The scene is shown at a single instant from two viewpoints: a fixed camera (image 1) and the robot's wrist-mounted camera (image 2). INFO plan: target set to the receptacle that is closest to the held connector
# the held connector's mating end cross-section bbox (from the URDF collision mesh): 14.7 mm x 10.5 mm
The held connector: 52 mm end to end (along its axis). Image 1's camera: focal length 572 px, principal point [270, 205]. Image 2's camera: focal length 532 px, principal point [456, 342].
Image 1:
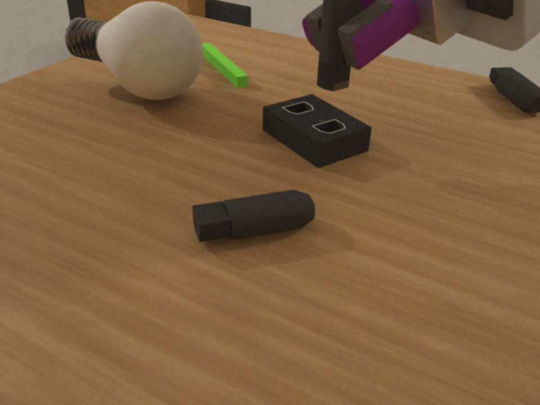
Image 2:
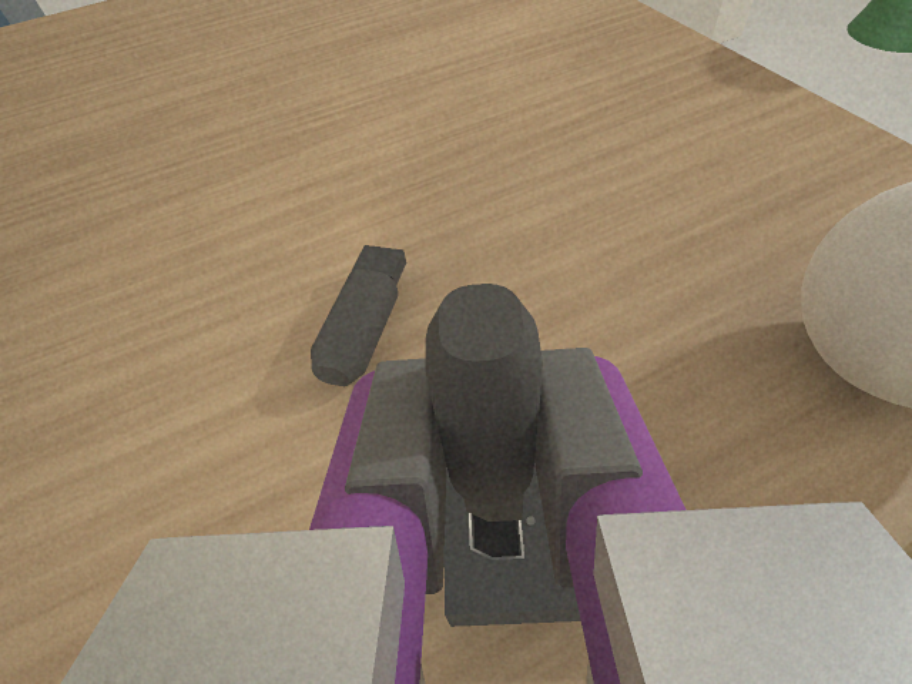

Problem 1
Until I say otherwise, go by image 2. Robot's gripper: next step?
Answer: It's lined up and straight, so push it straight in.
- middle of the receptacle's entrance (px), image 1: [330, 126]
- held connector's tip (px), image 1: [334, 86]
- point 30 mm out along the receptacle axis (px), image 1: [335, 73]
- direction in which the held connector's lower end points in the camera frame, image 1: [-0.02, 0.83, 0.56]
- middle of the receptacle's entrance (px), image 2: [494, 523]
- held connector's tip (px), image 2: [491, 484]
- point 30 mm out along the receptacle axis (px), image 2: [491, 470]
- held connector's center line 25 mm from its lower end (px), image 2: [487, 424]
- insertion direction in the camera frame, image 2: [0.08, 0.60, 0.80]
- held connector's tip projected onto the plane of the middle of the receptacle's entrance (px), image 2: [494, 522]
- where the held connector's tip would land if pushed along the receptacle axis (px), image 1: [330, 126]
